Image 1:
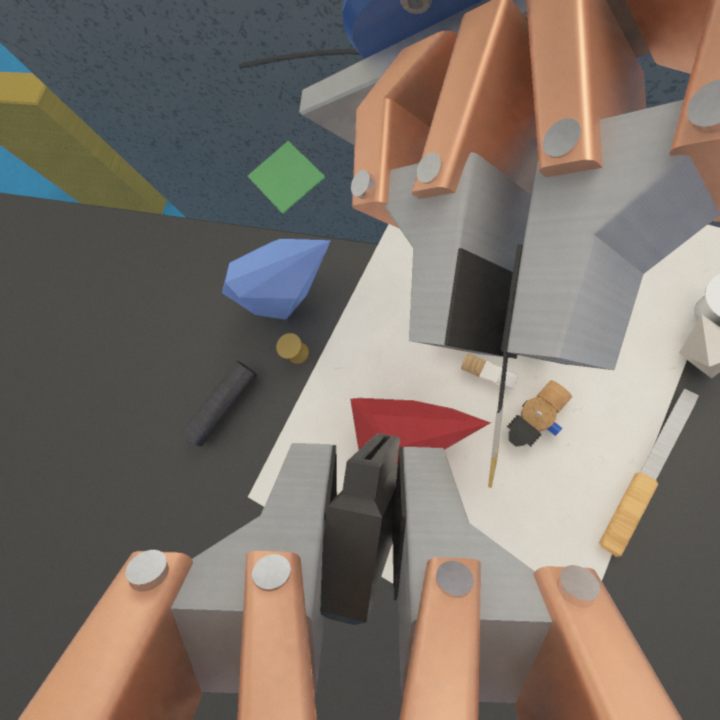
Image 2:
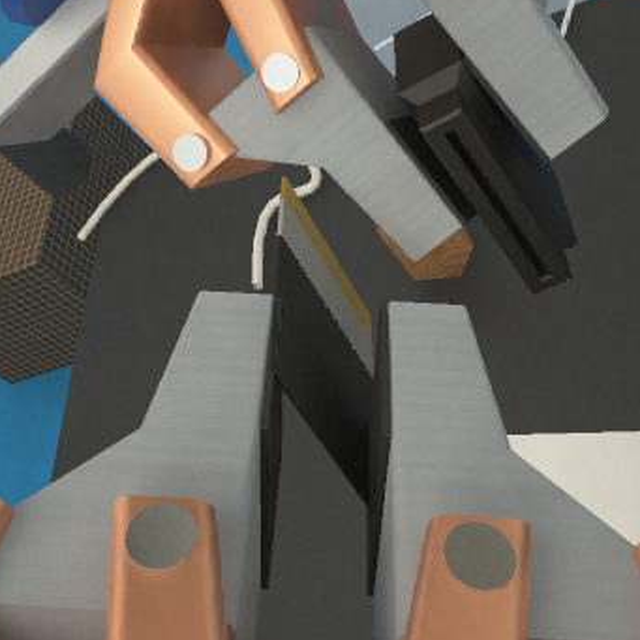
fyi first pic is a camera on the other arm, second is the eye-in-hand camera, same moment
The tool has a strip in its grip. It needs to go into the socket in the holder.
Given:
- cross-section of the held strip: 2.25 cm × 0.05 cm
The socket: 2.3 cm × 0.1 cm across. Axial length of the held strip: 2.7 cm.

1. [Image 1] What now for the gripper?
Tilt the strip's tail end 2 deg right, pivoting on its leading end. Twist it 7 deg counterclockwise, as seen from its tail end. Shift the strip 1.9 cm left and 0.5 cm away from the camera. Then slide it straight in.

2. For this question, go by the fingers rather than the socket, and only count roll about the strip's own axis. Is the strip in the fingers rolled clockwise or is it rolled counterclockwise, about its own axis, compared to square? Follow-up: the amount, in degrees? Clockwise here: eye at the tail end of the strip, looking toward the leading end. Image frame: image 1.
Counterclockwise, 27 deg
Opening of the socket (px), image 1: [377, 445]
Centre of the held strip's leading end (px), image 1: [493, 471]
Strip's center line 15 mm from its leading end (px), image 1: [504, 376]
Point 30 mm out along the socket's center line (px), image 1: [402, 274]
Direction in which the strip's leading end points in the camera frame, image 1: [-0.11, 0.99, 0.00]
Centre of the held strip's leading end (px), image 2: [328, 250]
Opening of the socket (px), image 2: [500, 209]
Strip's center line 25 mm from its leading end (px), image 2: [328, 430]
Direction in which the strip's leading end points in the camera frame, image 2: [0.01, -0.51, 0.86]
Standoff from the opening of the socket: 0.0 cm
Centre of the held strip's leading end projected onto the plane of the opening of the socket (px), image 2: [328, 248]
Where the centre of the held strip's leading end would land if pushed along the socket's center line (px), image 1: [493, 473]

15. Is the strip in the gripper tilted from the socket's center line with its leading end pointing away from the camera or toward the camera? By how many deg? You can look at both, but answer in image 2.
0 deg
